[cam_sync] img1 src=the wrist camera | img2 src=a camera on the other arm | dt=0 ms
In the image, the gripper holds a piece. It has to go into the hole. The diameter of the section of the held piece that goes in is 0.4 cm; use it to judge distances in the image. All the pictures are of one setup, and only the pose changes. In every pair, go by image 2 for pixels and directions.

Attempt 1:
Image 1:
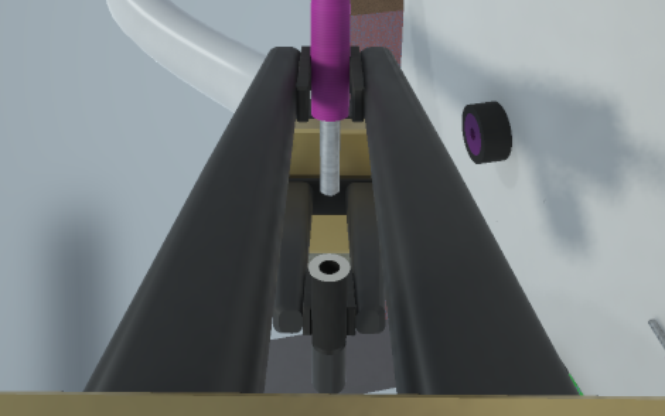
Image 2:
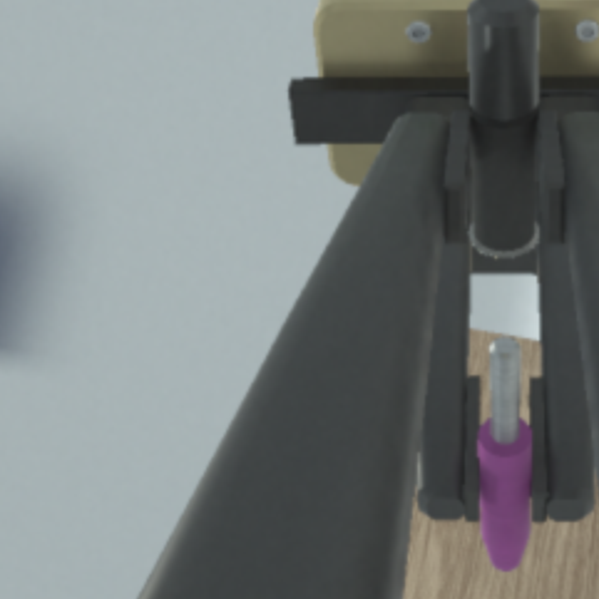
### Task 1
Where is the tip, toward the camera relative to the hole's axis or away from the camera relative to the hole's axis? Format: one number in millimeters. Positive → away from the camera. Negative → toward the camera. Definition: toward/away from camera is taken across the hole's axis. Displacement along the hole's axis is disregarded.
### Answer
-4.2
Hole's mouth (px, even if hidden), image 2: (504, 232)
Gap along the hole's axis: 15.7 mm

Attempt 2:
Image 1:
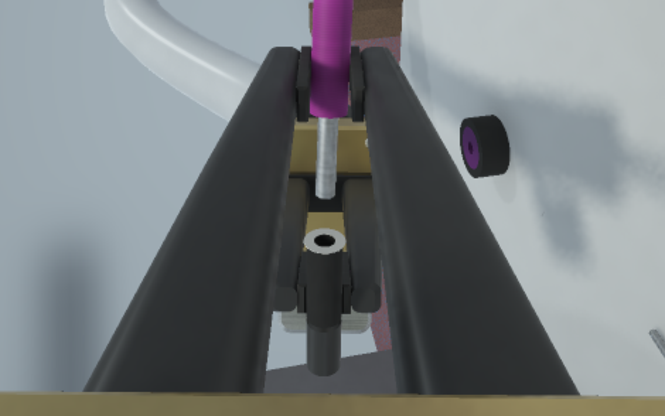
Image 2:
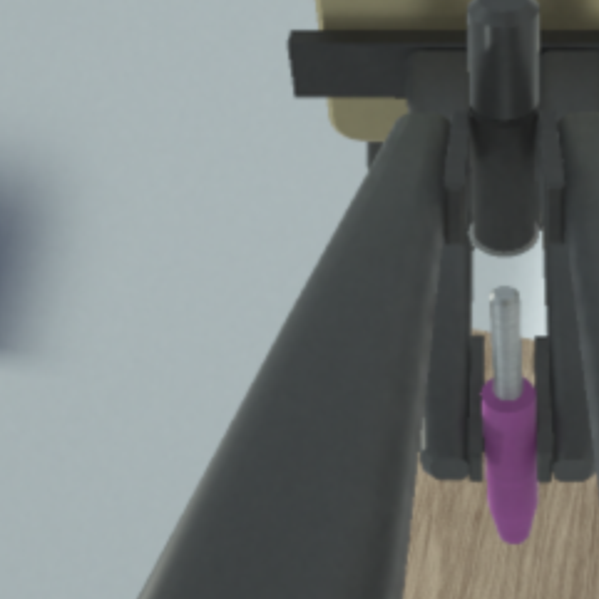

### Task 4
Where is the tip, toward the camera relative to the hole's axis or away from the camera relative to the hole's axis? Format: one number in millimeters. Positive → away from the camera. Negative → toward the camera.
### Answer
-0.1
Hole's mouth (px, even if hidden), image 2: (504, 232)
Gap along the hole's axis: 10.5 mm
